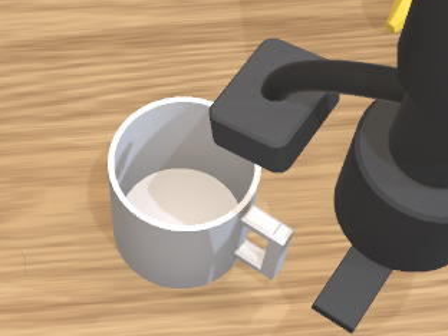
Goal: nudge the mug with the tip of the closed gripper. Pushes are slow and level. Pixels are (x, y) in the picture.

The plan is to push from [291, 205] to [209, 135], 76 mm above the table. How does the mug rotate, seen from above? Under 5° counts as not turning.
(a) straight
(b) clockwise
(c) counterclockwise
c
